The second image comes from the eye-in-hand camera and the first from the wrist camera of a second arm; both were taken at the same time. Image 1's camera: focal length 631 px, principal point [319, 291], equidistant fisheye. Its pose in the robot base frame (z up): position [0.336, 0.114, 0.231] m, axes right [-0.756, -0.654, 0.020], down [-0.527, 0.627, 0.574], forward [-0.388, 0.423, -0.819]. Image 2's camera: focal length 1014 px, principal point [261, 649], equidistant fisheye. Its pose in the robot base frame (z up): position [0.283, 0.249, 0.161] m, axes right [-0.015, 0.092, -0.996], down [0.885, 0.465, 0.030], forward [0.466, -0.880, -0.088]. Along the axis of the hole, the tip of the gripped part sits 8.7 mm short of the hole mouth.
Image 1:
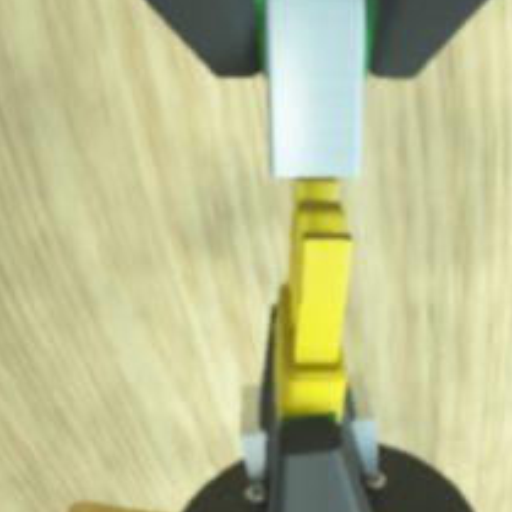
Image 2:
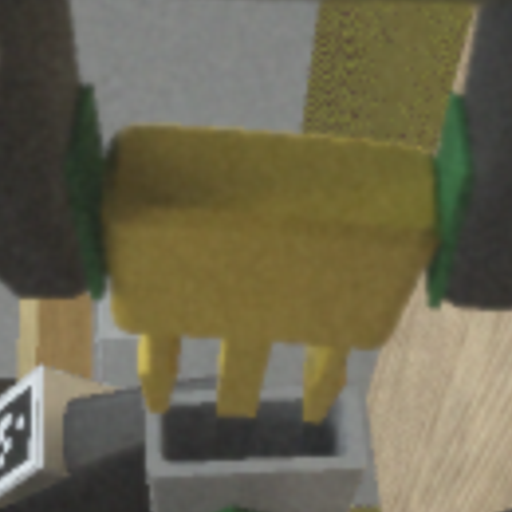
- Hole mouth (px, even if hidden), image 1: [316, 140]
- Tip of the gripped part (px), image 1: [321, 205]
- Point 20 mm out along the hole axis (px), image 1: [316, 267]
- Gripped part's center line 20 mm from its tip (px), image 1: [310, 319]
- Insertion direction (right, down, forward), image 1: [0.00, -0.84, -0.55]
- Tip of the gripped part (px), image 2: [236, 390]
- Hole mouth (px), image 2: [254, 429]
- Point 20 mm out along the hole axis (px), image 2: [263, 341]
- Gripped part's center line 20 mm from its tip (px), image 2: [252, 303]
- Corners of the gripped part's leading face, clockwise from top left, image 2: [151, 359], [322, 369], [321, 423], [147, 412]
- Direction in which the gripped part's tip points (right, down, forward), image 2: [-0.10, 0.15, 0.98]
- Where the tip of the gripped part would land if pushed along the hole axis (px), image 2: [234, 425]
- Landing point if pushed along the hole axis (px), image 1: [321, 146]
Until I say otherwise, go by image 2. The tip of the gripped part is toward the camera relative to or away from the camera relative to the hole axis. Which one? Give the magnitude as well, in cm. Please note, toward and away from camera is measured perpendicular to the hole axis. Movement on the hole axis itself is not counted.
0.0 cm
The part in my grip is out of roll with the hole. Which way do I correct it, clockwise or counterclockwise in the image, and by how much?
Counterclockwise, by 5.4°.
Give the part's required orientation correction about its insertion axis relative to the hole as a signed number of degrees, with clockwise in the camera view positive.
-5.4°
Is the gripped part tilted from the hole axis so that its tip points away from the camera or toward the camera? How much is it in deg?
4.3° away
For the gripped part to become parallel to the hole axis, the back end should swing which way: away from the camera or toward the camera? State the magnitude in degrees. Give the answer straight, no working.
4.3° away
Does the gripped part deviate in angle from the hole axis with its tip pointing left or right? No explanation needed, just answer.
Left
